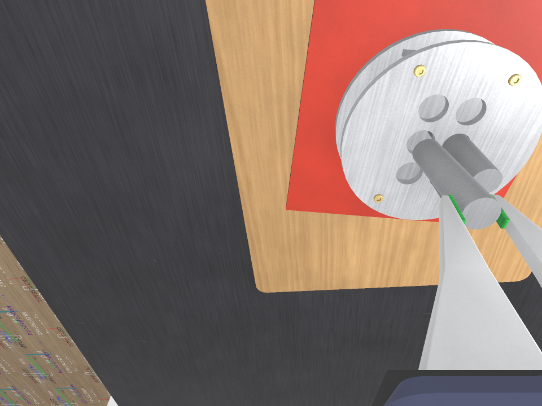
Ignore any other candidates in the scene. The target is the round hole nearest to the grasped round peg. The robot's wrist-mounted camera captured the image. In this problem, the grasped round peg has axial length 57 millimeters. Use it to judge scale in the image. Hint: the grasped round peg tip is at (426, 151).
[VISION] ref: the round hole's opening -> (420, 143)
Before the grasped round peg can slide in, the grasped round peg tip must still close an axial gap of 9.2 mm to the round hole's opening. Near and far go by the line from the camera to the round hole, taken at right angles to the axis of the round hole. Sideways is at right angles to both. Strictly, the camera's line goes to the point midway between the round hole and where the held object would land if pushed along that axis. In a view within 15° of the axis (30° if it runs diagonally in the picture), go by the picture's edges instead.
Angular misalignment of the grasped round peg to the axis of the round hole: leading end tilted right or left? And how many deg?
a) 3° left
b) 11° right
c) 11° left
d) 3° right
a
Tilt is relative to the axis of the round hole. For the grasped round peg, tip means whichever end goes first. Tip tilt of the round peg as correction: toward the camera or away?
As correction, the tip should be tilted 5° toward the camera.
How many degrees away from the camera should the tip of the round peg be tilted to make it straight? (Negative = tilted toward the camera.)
-5°
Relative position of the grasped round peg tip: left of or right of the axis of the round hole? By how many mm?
left, 0.2 mm
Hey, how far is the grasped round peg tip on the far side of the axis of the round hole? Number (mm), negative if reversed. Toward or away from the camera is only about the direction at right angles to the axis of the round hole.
0.0
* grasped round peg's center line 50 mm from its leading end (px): (472, 204)
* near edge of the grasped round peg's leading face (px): (419, 142)
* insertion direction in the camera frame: [0.02, -0.59, 0.80]
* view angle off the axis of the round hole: 34°
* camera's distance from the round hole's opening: 20.0 cm
